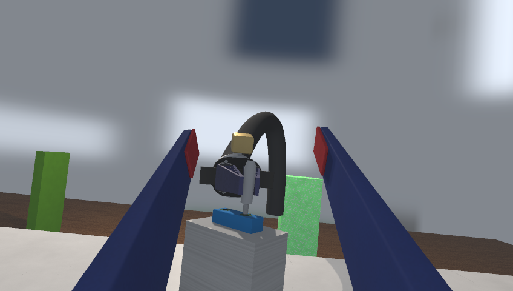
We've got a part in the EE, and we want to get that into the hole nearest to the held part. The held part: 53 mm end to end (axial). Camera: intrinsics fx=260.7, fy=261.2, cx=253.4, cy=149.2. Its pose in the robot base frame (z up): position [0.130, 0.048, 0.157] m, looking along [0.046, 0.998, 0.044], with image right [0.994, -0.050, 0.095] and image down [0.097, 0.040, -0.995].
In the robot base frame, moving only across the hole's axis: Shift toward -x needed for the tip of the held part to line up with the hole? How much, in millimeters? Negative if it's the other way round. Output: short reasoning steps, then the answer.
Move to the right ≈ 1.3 mm, along [1.00, -0.04, 0.00]
Move away from the viewer ≈ -0.1 mm, along [0.04, 1.00, 0.00]
x: 1.3 × 1.0 + -0.1 × 0.04 = 1.3 mm
So: -1.3

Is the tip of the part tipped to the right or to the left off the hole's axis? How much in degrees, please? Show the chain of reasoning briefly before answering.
Tip at (245, 214)
50 mm back along its center line: (250, 163)
If it were straight, that would be at (249, 163)
The difference has a component of 1.0 px to the right
At about 1.01 px/mm, that's 1.0 / 1.01 = 1.0 mm
Its upper end leans asin(1.0 / 50) = 1° that way, so its tip points to the left
So: 1 degree left

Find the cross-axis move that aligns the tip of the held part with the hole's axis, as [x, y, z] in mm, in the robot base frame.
[1.3, -0.1, 0.0]

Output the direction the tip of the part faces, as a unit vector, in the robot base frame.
[-0.02, 0.00, -1.00]

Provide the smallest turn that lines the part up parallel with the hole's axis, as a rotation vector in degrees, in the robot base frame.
[0, -1, 0]
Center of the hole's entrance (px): (246, 214)
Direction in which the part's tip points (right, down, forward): [-0.12, 0.99, -0.05]
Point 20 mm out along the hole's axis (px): (248, 194)
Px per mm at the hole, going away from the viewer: 0.2

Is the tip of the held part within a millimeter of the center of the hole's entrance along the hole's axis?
Yes
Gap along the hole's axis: 0.4 mm
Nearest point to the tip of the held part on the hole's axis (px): (246, 214)
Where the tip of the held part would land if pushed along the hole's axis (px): (245, 214)
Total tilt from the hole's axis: 1 degree
